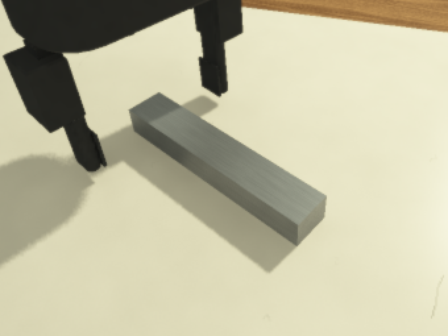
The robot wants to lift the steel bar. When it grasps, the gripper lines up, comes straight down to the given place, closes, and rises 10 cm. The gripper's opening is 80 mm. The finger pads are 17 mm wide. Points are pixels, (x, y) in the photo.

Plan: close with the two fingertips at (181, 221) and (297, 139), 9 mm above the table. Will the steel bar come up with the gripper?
Yes
